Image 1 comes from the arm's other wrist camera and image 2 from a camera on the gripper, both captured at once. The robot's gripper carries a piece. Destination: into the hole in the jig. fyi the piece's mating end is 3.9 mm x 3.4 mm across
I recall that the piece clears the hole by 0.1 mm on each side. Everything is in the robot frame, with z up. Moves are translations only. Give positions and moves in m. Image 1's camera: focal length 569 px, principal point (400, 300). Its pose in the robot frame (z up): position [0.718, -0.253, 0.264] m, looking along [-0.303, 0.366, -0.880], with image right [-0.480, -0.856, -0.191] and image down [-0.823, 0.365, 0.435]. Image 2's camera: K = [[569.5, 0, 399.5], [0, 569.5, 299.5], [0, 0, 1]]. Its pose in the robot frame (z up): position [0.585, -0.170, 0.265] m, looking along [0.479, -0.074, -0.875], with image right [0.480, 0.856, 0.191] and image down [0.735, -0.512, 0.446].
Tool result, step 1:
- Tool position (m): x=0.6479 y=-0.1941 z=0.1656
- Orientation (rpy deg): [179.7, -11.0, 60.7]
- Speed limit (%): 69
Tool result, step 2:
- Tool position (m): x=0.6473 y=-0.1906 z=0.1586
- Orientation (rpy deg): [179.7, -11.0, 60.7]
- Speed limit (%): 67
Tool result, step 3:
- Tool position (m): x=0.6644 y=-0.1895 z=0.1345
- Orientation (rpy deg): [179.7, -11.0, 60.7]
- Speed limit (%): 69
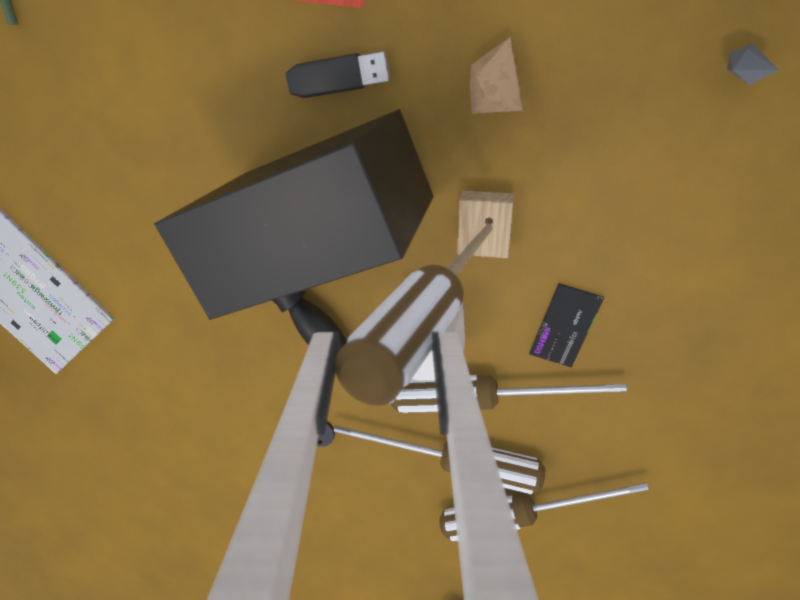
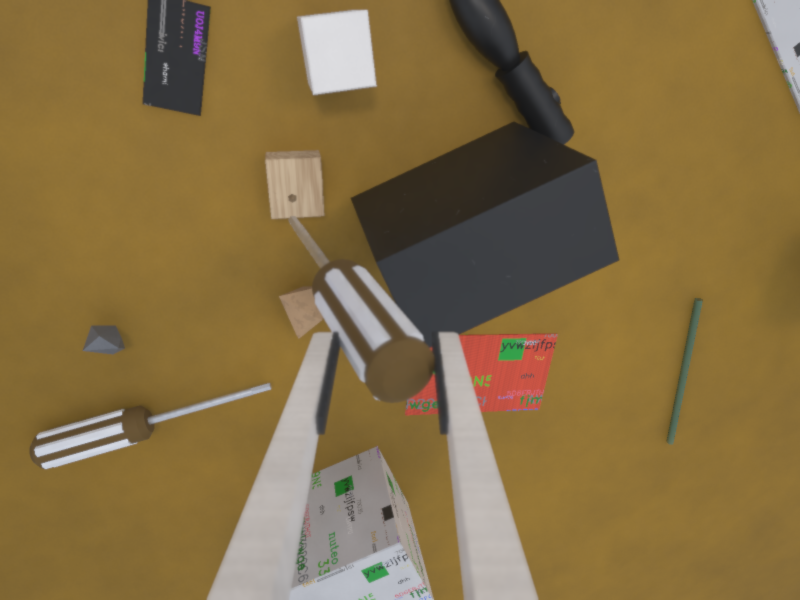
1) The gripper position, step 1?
x=0.6479 y=-0.1941 z=0.1656
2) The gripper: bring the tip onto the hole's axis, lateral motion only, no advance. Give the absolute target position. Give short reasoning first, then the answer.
Now at x=0.6644 y=-0.1895 z=0.1345
Move by x=-0.0027 y=0.0023 z=0.0000
x: 0.6644 - 0.0027 = 0.6617
y: -0.1895 + 0.0023 = -0.1872
z: 0.1345 + 0.0000 = 0.1345
Final answer: x=0.6617 y=-0.1872 z=0.1345
